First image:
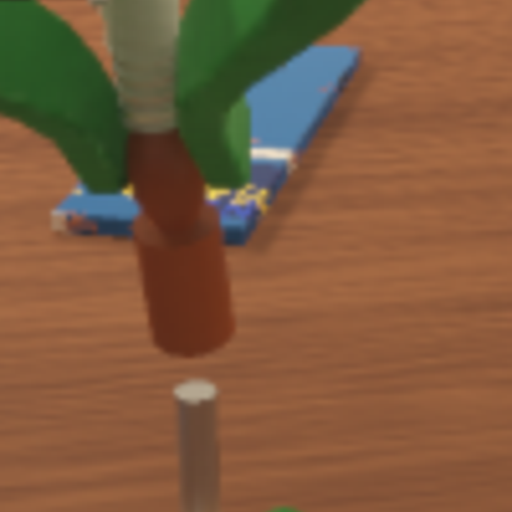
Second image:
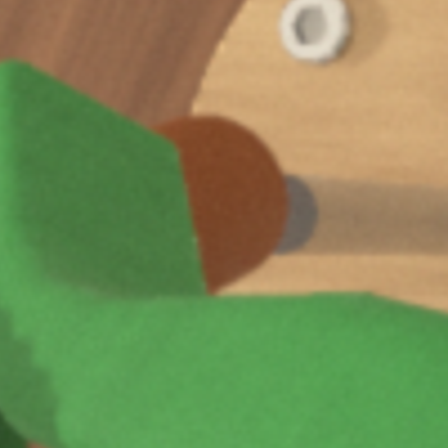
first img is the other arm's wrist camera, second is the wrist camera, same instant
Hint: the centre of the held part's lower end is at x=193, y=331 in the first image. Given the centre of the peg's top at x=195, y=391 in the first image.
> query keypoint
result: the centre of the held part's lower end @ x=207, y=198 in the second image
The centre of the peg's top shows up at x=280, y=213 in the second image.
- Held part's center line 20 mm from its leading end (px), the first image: x=173, y=207
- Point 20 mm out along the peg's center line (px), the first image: x=189, y=252
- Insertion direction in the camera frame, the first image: [-0.01, 0.91, 0.40]
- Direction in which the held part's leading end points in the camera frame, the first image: [0.06, 0.80, 0.60]
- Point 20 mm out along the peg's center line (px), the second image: x=127, y=205
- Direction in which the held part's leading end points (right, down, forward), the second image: [0.38, 0.02, 0.93]
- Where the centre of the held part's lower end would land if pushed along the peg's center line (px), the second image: x=265, y=202
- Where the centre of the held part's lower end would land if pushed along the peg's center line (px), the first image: x=196, y=386
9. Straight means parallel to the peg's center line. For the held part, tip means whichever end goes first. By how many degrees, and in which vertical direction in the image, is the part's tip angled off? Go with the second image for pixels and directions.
11° up
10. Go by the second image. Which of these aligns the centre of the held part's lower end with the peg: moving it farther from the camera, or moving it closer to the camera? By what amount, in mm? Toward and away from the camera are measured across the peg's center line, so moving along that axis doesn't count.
1 mm closer
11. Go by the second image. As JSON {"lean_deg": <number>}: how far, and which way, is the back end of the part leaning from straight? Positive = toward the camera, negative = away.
{"lean_deg": 8}
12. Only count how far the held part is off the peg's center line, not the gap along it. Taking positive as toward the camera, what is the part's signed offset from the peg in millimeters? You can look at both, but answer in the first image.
-1 mm
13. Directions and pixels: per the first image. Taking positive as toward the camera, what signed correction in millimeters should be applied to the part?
+1 mm
